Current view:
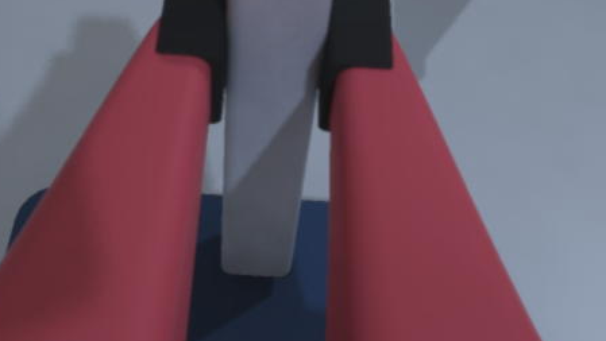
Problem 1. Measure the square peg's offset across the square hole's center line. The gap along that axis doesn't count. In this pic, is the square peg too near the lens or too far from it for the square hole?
Too near

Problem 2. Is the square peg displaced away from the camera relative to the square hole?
No

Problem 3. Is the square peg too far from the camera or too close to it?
Too close to the camera, by 3.1 mm.
